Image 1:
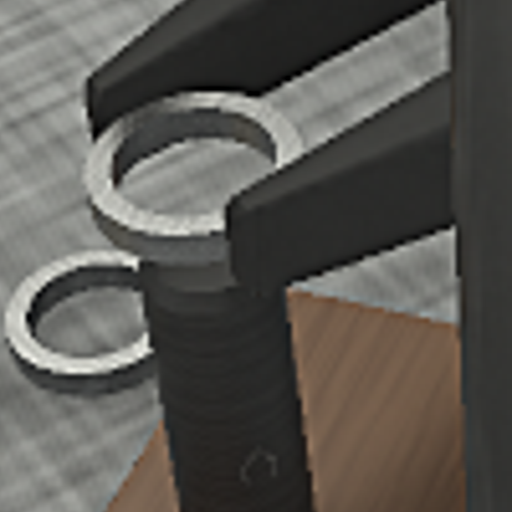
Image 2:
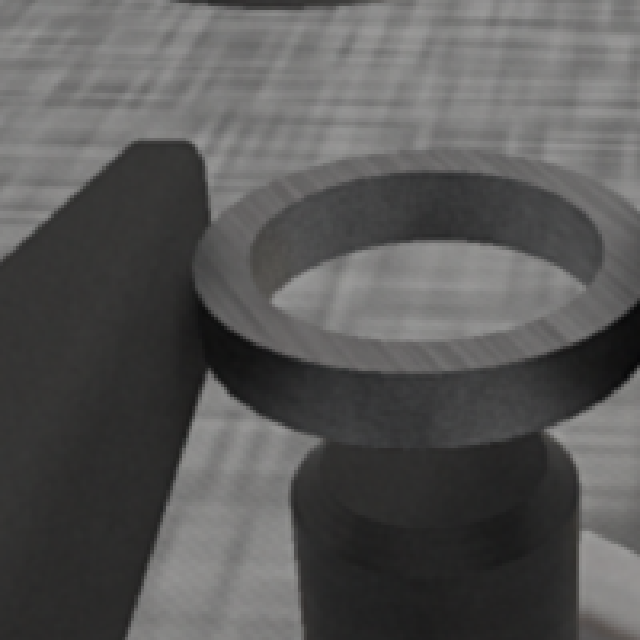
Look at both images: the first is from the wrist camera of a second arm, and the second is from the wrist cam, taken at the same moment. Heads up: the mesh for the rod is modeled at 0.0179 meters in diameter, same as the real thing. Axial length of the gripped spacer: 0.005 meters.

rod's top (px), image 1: (207, 253)
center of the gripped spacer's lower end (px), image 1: (198, 192)
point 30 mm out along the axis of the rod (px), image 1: (177, 61)
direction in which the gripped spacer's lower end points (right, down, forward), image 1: [0.08, 0.80, 0.59]
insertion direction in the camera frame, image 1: [0.08, 0.80, 0.59]
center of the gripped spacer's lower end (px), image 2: (429, 323)
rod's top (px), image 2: (434, 458)
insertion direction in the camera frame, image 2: [0.00, 0.86, 0.51]
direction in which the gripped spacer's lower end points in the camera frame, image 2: [0.00, 0.86, 0.51]
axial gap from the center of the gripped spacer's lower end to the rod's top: 9.7 mm
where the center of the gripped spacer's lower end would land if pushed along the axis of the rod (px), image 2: (435, 459)
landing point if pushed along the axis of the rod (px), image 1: (207, 252)
